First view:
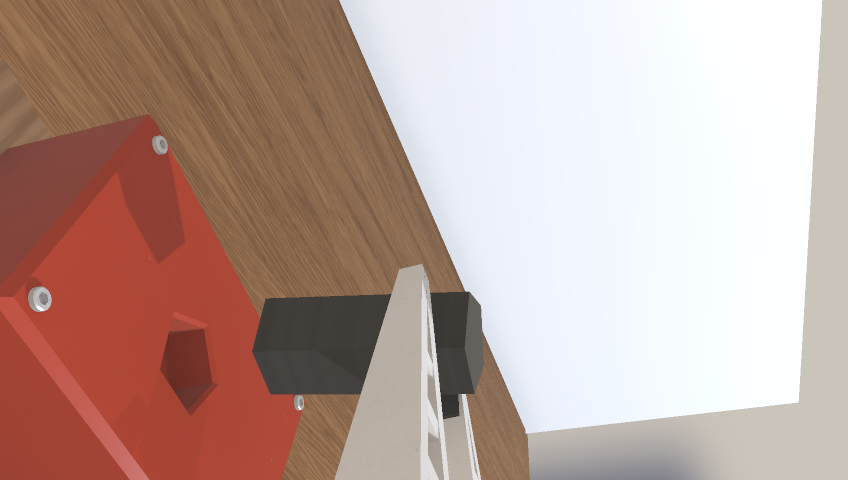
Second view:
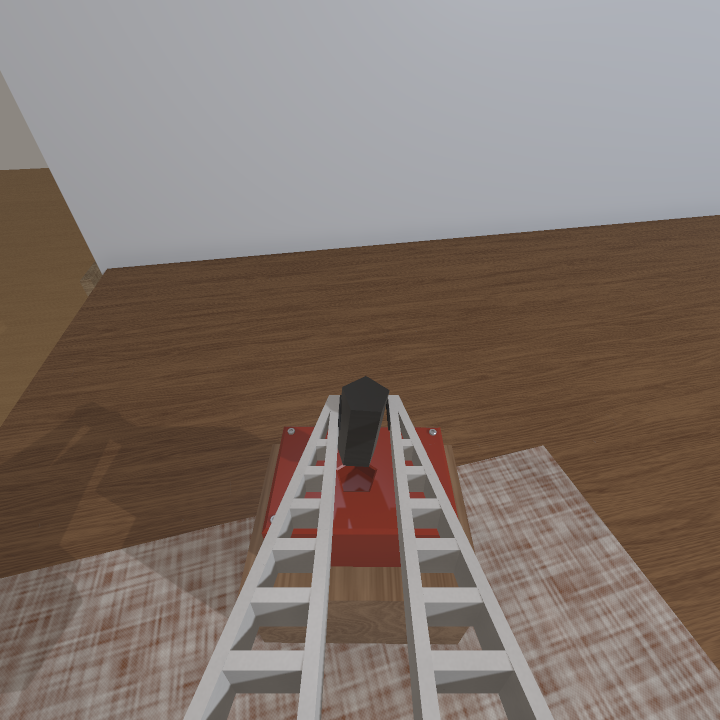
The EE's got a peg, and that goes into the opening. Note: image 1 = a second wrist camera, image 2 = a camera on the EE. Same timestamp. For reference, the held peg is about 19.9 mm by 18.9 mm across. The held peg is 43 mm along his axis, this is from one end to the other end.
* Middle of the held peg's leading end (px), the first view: (274,344)
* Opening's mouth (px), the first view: (191,360)
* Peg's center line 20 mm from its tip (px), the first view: (364,342)
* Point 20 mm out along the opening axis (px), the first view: (275,348)
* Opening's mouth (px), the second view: (356,475)
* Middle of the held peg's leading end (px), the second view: (356,450)
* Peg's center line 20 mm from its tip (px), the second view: (360,427)
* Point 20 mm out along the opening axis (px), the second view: (356,452)
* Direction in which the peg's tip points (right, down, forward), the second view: [-0.10, 0.71, 0.70]
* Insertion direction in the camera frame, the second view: [0.00, 0.76, 0.65]
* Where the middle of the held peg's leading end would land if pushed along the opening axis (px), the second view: (356,472)
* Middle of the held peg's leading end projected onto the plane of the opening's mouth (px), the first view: (193,356)

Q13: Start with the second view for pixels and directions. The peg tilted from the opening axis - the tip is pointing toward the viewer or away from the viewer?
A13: Away

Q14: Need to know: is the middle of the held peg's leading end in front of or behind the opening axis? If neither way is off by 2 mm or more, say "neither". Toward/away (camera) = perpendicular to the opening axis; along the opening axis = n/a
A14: neither

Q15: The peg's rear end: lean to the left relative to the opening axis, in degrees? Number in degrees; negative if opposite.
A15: -6

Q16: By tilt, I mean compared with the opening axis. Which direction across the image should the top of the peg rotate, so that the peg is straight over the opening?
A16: Left
